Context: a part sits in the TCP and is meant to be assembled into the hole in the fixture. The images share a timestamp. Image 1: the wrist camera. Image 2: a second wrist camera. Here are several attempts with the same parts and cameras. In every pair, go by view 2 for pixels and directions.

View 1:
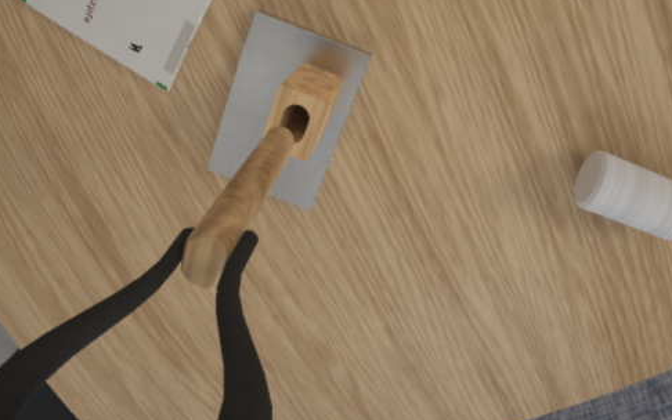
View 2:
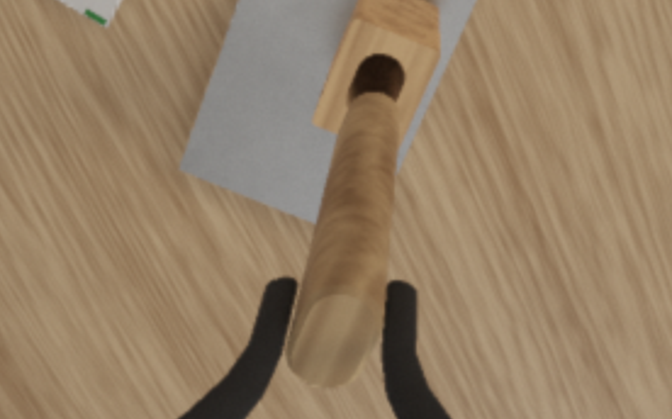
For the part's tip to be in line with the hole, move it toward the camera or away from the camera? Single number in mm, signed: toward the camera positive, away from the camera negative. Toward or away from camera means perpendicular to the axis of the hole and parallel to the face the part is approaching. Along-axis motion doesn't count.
-0.2

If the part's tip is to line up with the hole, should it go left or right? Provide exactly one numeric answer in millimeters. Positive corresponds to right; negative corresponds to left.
-0.1

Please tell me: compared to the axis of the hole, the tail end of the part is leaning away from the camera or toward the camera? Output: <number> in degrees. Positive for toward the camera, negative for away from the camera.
0

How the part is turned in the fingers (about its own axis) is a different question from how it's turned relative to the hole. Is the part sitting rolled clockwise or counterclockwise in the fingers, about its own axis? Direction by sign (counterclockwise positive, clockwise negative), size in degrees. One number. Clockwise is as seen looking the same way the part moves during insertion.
-22

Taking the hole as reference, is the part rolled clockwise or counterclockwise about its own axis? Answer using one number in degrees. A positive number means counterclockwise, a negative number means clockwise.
0
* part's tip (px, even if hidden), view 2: (368, 129)

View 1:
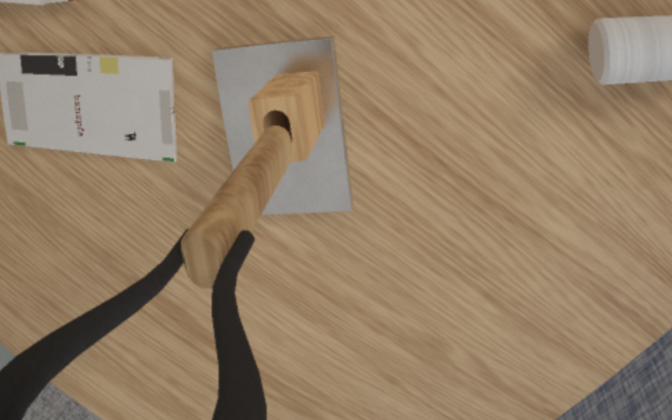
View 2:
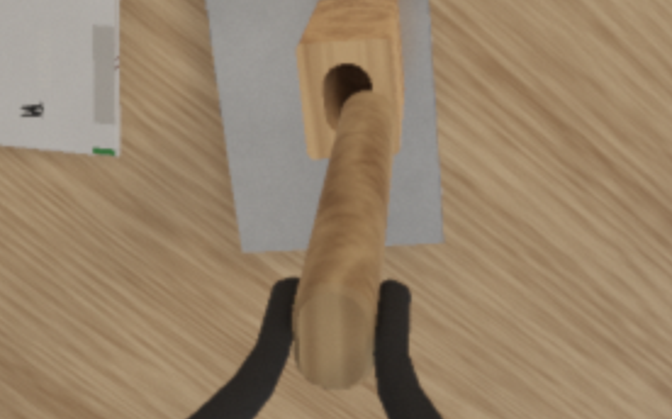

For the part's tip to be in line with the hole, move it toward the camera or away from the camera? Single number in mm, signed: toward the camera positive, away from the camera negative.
-2.7

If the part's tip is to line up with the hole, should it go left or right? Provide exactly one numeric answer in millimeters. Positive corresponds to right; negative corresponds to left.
-5.5

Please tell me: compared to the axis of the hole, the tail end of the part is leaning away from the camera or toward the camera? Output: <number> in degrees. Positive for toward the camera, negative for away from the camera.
0

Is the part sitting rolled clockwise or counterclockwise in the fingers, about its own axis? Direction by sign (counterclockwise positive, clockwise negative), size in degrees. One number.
0

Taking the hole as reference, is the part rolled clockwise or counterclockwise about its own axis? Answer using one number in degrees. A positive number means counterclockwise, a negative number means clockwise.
-5
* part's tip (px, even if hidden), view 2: (368, 129)

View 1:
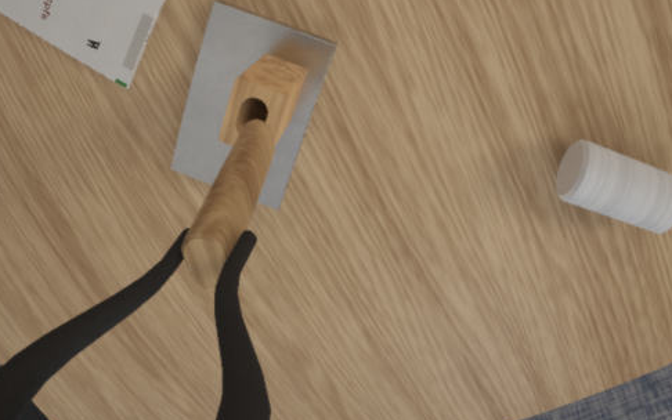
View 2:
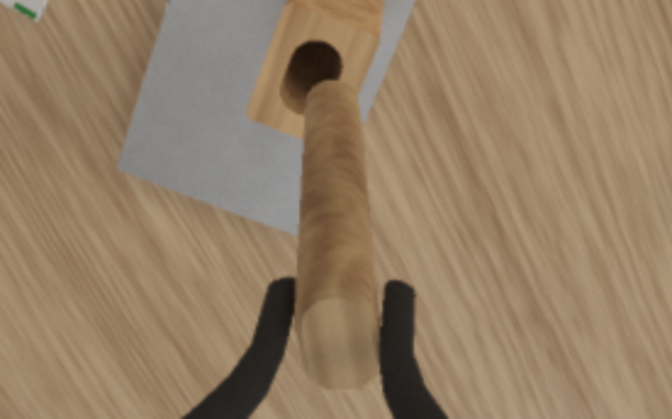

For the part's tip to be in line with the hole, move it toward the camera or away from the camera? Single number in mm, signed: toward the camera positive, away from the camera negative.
+3.0

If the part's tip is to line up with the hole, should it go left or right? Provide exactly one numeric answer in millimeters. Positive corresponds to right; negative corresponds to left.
-6.9

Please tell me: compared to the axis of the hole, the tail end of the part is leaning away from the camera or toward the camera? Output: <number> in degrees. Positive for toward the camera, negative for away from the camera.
-1

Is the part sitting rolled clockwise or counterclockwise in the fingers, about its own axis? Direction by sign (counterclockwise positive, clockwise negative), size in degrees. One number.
+8

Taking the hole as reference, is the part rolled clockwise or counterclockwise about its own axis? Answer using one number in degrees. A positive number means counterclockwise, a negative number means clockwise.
+29
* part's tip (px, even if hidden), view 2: (334, 117)
